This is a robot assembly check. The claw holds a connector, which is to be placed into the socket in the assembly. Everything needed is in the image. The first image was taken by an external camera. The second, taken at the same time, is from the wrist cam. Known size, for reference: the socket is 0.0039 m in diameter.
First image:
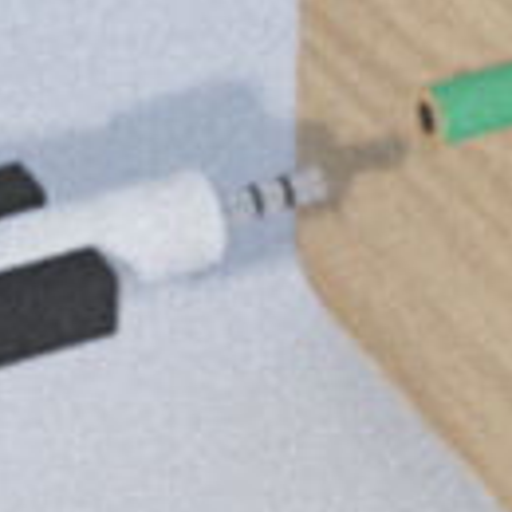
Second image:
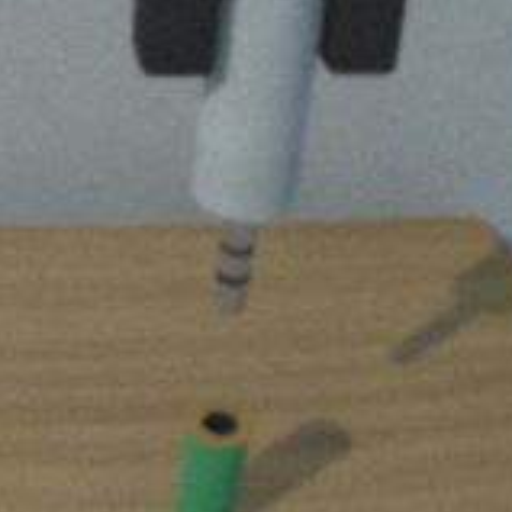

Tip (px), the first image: [322, 181]
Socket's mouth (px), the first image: [426, 118]
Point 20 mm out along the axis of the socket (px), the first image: [254, 166]
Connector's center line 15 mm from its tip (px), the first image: [192, 218]
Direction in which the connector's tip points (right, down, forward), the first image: [0.90, -0.23, 0.38]
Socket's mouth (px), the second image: [220, 423]
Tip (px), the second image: [228, 308]
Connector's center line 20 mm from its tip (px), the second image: [251, 138]
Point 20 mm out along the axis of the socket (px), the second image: [244, 270]
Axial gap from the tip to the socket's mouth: 12.0 mm
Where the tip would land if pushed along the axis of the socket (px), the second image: [214, 396]
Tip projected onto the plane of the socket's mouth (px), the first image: [425, 152]

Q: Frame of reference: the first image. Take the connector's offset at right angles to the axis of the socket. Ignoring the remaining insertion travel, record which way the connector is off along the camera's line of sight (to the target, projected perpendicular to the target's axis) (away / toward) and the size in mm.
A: Away, 2.7 mm

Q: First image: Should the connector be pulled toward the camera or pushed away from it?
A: pulled

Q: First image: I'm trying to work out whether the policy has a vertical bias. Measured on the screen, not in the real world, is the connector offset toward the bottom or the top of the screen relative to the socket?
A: Bottom

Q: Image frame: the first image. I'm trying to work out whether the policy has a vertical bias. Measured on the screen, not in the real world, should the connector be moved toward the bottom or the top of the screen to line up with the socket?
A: Top
